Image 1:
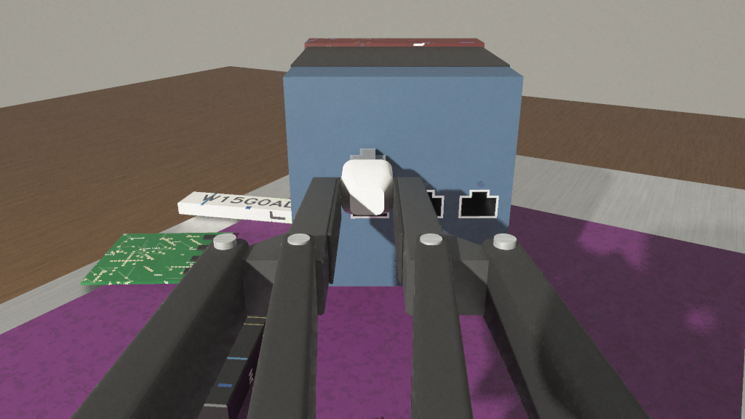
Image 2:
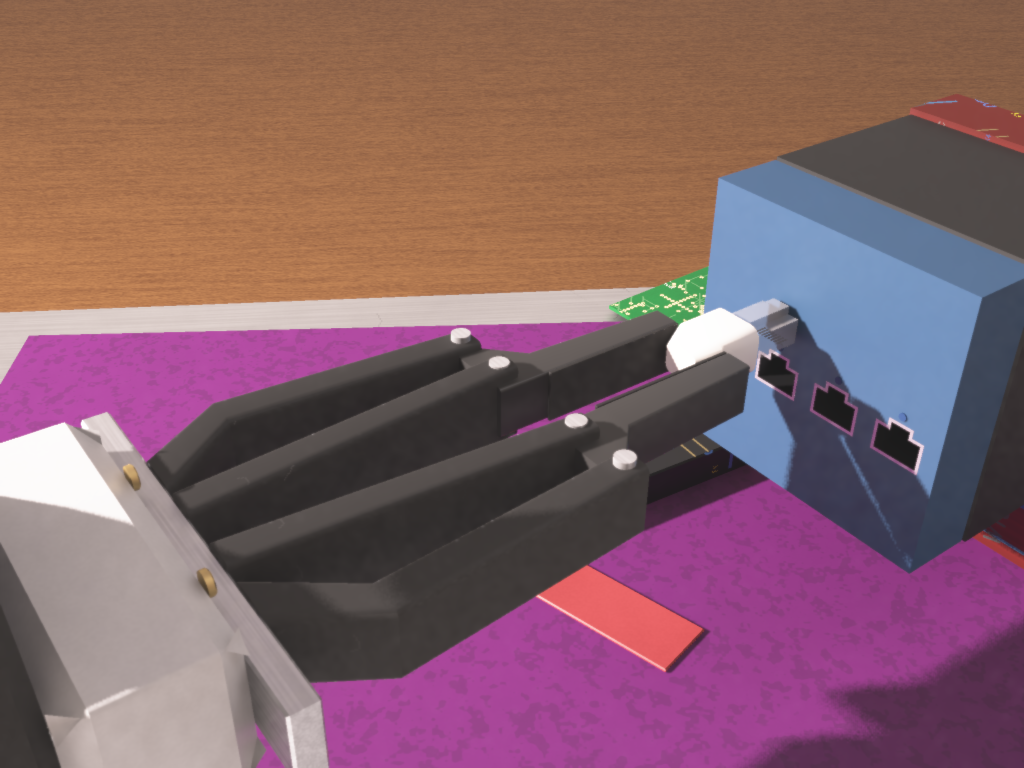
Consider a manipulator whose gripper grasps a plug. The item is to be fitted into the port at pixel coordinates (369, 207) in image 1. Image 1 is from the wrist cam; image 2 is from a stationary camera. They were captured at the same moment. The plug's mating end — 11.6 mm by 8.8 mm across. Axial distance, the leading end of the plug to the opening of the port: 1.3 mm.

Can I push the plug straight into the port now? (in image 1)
No. Move the plug 1.0 mm right and 16.0 mm away from the camera. Then push it straight in.
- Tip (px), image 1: (367, 164)
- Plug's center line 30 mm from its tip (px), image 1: (367, 197)
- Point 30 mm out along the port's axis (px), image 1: (369, 245)
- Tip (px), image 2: (779, 321)
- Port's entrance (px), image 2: (776, 375)
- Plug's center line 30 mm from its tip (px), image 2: (690, 358)
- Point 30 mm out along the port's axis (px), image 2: (690, 414)
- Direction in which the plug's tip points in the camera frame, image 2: [0.81, -0.32, 0.50]
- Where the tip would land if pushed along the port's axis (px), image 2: (782, 319)
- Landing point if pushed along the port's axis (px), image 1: (367, 162)
